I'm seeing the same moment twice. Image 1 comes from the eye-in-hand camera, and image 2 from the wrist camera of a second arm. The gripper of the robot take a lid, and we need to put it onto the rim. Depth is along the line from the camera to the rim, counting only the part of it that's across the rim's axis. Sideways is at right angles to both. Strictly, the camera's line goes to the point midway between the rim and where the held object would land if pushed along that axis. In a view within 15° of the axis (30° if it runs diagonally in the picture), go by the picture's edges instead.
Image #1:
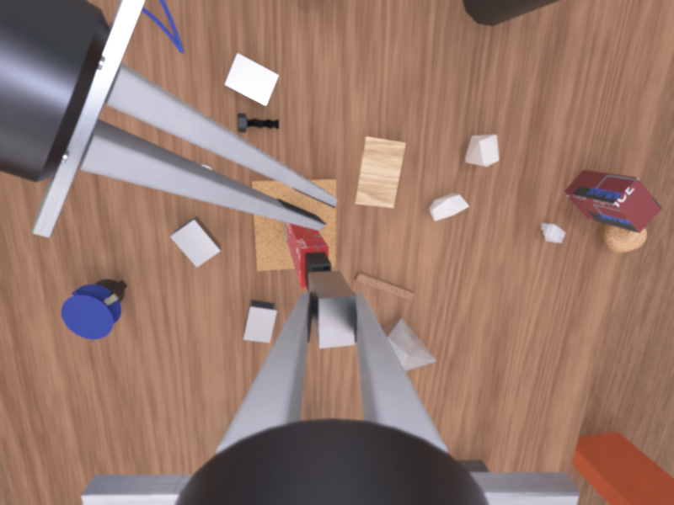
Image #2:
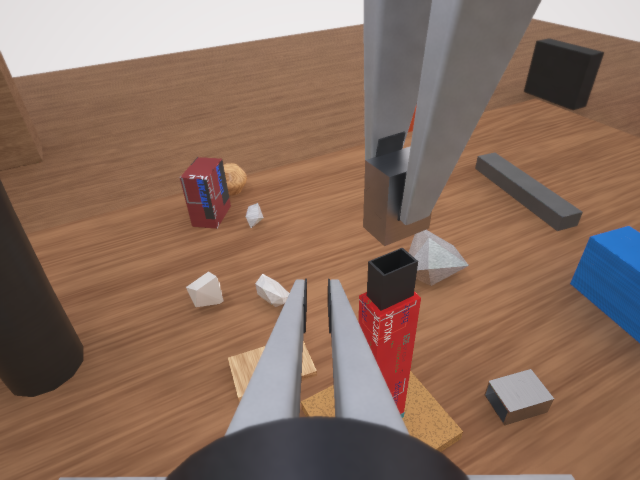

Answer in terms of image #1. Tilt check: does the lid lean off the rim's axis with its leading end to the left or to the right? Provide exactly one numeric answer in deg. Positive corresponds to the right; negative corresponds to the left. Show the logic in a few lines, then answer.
Leading end at [324, 293]
30 mm back along its center line: [335, 319]
If it were straight, that would be at [335, 319]
The difference has a component of 0.0 px to the left
At about 2.28 px/mm, that's 0.0 / 2.28 = 0.0 mm
Its rear end leans asin(0.0 / 30) = 0° that way
=> 0

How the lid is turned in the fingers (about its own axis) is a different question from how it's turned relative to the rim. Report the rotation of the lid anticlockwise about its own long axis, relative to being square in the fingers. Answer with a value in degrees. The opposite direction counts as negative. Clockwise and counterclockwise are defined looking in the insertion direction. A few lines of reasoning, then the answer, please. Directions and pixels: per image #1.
Across its leading end, its midline runs from [308, 294] to [339, 292]
Square in the fingers, that would run from [308, 294] to [339, 292]
So it's rolled about 0°
=> 0

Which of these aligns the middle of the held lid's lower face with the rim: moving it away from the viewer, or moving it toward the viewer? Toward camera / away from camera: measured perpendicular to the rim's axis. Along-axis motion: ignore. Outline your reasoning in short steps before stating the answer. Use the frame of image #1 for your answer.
Image #1: leading end at [324, 293], rim at [320, 281]
Image #2: leading end at [395, 228], rim at [393, 261]
Let g be the gap along the axis, d the offset away from image #1's camera, and s the offset to the right in image #1
s ≈ -0.9 mm
In image #1 it looks 6.3 mm out along the axis: 0.4 g + 0.92 d = 6.3
In image #2 it looks 14.3 mm out along the axis: 0.76 g + 0.57 d + 0.31 s = 14.3
Solving: g = 20.8 mm, d = -2.2 mm
=> Away

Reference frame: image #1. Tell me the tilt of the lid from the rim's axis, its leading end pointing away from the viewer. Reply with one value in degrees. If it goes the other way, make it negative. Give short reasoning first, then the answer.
If it were straight, the lid would be seen about 25° from end-on
It's seen about 25° from end-on
Its rear end leans 25 - 25 = 0°
=> 0

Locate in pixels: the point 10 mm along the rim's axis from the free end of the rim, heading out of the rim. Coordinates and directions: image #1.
[323, 287]

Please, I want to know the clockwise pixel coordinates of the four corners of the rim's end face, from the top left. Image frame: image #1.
[309, 264], [331, 263], [331, 296], [310, 298]

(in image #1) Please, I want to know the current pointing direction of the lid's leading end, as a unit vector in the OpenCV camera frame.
[-0.20, -0.30, 0.93]

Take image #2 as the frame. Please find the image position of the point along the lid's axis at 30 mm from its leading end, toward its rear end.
[401, 166]

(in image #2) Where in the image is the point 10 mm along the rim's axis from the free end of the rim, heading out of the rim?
[394, 244]

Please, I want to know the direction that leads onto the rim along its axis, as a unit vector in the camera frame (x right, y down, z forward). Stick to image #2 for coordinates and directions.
[0.03, 0.80, 0.60]

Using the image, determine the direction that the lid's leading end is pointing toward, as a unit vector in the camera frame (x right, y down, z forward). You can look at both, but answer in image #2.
[0.03, 0.80, 0.60]

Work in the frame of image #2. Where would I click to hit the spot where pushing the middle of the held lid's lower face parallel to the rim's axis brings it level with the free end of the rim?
[392, 264]

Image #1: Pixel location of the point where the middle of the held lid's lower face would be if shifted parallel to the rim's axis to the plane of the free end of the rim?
[317, 278]

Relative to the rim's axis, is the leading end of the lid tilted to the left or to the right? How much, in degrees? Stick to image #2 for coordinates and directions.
0 deg

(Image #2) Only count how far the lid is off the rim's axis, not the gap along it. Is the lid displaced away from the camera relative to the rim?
No
